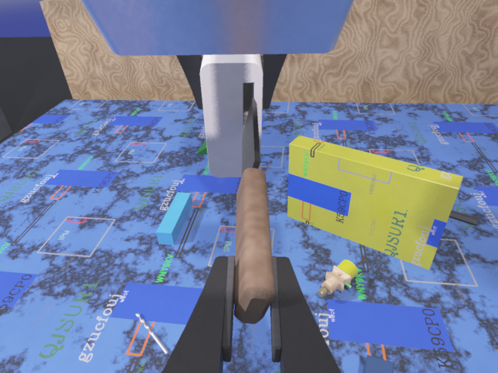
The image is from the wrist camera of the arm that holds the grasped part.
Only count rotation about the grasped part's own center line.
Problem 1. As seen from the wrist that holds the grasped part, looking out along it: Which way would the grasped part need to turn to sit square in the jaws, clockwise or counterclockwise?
Counterclockwise
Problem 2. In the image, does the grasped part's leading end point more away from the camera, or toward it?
Away
